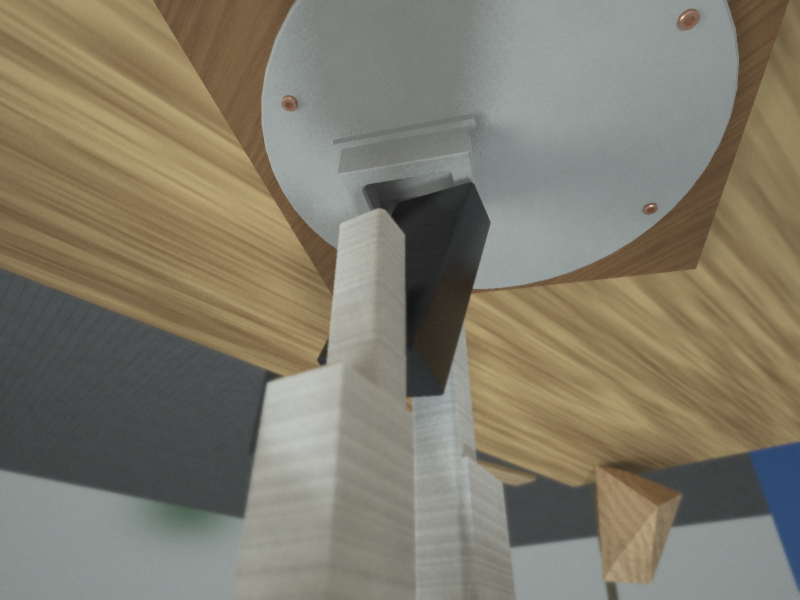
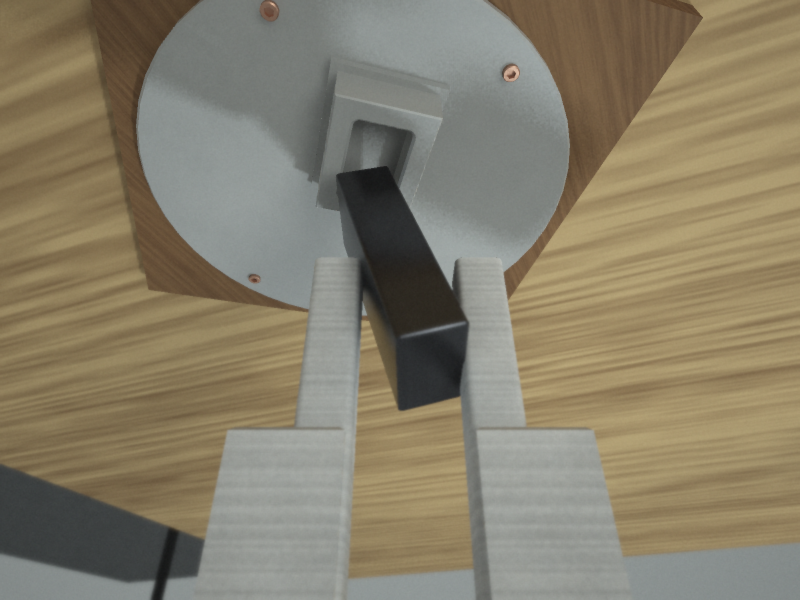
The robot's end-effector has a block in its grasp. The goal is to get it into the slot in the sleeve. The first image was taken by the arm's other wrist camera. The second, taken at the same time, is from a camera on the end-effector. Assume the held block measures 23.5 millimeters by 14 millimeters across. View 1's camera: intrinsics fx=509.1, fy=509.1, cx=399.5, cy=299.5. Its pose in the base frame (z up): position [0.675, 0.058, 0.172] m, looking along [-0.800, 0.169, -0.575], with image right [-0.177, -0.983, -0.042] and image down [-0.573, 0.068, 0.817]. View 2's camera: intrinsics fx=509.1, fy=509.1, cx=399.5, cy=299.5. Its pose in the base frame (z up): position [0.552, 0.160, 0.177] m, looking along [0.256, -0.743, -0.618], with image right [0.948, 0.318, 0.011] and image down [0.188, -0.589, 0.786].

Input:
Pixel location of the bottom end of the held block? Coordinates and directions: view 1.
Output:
[443, 213]
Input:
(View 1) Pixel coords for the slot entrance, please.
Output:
[412, 200]
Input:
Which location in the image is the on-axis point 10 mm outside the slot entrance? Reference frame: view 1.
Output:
[411, 225]
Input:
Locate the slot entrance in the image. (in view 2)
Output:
[373, 167]
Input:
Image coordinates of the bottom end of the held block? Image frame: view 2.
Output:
[365, 207]
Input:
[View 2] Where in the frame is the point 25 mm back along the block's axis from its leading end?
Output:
[388, 264]
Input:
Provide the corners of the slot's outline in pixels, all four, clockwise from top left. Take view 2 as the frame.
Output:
[354, 120], [414, 133], [390, 206], [337, 196]
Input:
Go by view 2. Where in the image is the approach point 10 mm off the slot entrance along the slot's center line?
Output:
[373, 191]
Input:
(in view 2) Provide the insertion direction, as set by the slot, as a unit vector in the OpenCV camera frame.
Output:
[-0.01, -0.79, 0.62]
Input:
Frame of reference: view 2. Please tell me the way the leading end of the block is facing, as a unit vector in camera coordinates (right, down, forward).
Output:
[-0.27, -0.67, 0.69]
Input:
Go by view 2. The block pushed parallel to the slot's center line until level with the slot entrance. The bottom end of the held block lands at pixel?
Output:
[365, 191]
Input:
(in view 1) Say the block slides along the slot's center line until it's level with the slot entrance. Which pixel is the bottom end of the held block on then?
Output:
[443, 196]
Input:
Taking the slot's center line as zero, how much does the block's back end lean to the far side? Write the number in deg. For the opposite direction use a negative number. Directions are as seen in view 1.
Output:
-10.3
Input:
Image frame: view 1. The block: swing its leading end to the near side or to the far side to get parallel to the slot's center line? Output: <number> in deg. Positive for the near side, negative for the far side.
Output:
+10.3
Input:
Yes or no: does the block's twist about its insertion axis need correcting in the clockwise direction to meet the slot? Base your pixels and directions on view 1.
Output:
Yes
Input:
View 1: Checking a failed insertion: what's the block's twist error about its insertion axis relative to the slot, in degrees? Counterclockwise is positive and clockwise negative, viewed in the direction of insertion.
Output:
14.6°
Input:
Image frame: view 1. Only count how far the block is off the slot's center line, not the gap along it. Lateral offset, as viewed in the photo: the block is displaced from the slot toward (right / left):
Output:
Right
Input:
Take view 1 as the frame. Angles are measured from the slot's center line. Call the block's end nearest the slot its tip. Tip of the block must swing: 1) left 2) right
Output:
1
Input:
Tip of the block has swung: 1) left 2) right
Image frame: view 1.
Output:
2
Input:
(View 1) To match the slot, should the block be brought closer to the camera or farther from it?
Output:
Farther
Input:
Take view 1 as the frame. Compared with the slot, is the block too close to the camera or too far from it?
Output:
Too close
